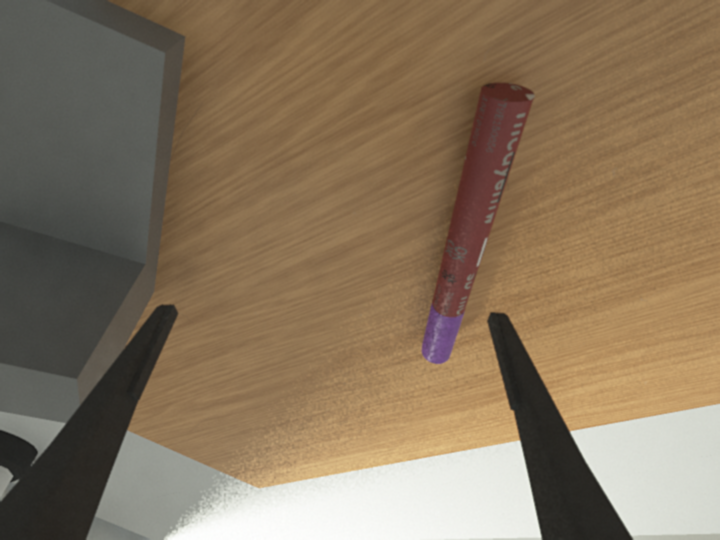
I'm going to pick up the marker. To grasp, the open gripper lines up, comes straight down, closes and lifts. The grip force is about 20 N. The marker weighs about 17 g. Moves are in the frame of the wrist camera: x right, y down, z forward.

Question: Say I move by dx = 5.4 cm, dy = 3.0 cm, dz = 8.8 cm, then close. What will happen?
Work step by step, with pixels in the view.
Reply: Open fingertips: (348, 346) and (534, 351)
Their height above the table: 0.8 cm
Way in: clear.
The fingers overlap it by 0.9 cm from their tips.
Width at the pads: 1.5 cm
Once gripped, the pads press on it head-on.
Weight: about 17 g
Center of mass: (461, 259), 6.9 cm horizontally from the middle of where it's gripped
The pads can hold that.
Answer: It's held firmly, and lifts cleanly.

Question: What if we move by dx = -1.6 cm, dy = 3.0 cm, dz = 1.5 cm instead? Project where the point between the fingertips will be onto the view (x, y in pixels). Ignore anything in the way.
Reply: (290, 389)

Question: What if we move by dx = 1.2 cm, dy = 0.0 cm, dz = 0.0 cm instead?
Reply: (367, 312)

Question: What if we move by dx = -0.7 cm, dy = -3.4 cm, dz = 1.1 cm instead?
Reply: (313, 213)

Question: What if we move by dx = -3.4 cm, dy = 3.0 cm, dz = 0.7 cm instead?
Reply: (236, 396)

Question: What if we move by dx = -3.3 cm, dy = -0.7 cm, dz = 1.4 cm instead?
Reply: (244, 289)

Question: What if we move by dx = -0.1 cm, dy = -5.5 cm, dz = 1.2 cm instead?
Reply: (332, 156)

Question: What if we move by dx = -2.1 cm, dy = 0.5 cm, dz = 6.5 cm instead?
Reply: (299, 308)

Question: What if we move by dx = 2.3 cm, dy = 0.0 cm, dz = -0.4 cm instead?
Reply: (403, 313)
